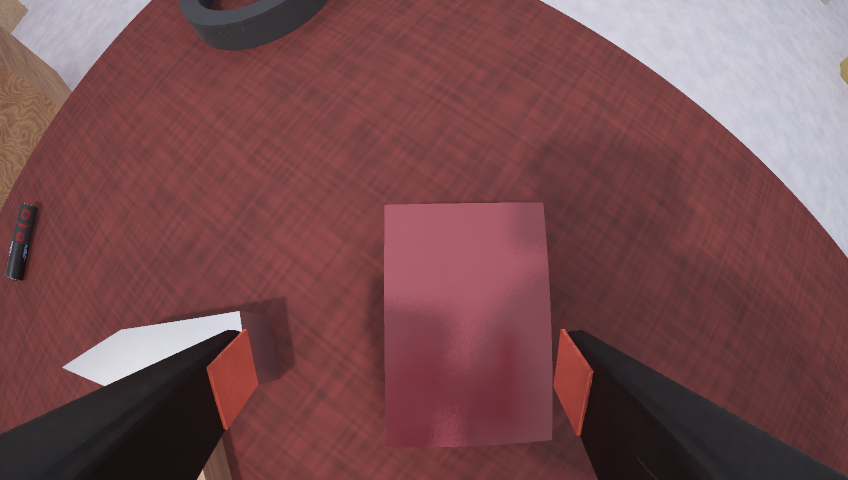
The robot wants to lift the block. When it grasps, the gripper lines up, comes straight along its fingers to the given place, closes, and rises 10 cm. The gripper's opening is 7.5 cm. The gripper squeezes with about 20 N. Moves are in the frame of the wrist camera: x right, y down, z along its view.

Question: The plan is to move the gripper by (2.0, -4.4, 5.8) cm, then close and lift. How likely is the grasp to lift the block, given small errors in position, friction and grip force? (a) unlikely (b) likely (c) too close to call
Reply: b
